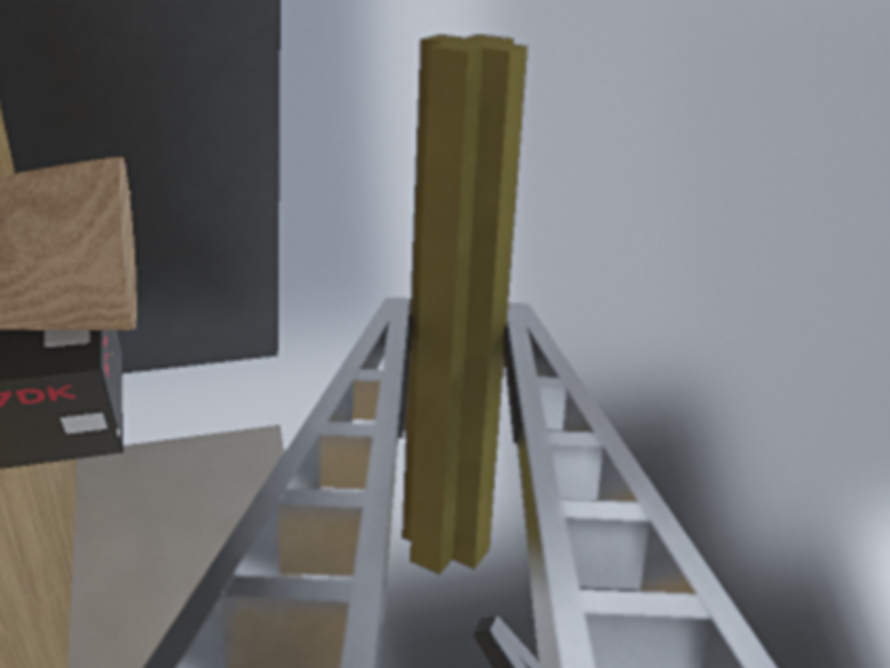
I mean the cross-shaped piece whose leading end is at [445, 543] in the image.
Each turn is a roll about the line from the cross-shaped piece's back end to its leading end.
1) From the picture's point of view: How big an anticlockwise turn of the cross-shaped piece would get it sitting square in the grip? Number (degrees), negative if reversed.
+29
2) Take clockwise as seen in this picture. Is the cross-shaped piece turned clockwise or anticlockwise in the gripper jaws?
Clockwise
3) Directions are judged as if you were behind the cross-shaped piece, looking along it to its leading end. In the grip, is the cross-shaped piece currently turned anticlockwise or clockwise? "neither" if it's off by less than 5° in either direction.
Clockwise
